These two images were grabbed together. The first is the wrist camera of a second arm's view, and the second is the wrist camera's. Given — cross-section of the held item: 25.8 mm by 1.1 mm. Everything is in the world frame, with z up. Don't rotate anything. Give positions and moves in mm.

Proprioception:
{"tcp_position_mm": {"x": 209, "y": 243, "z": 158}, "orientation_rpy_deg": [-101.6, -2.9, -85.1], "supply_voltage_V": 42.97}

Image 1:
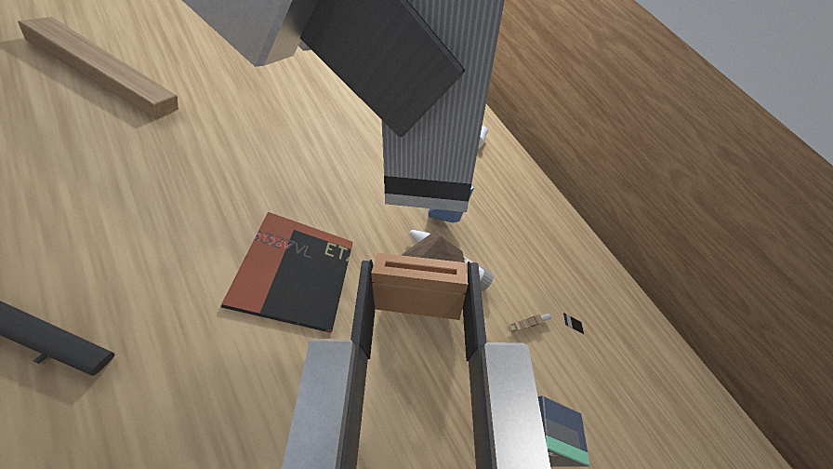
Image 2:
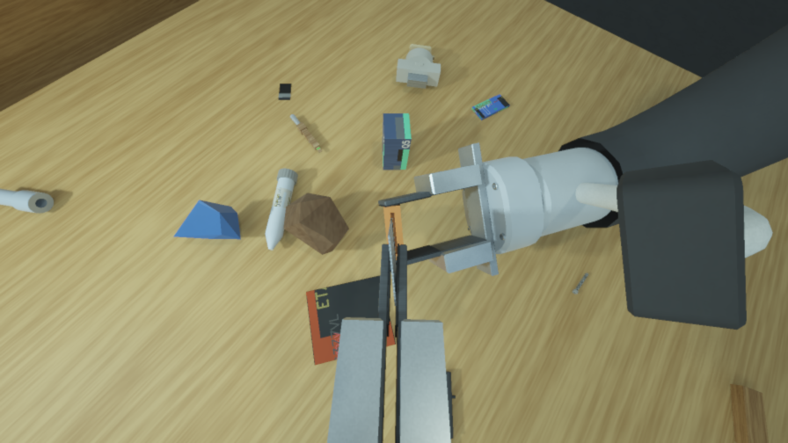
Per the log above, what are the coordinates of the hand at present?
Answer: {"x": 209, "y": 243, "z": 158}
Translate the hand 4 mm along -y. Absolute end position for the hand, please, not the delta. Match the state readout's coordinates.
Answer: {"x": 209, "y": 239, "z": 158}
